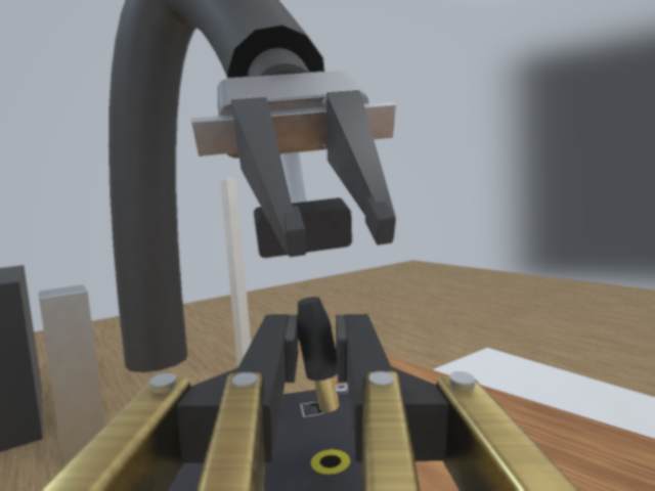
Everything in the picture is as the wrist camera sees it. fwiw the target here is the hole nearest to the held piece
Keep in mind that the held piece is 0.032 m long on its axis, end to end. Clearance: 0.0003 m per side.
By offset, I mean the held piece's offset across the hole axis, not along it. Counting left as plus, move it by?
0.8 mm
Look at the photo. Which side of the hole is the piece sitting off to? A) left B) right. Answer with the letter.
B
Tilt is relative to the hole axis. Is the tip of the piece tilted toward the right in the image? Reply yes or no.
yes
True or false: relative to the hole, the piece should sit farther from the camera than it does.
False
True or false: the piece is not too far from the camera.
False
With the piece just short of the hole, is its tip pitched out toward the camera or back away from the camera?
Back away from the camera
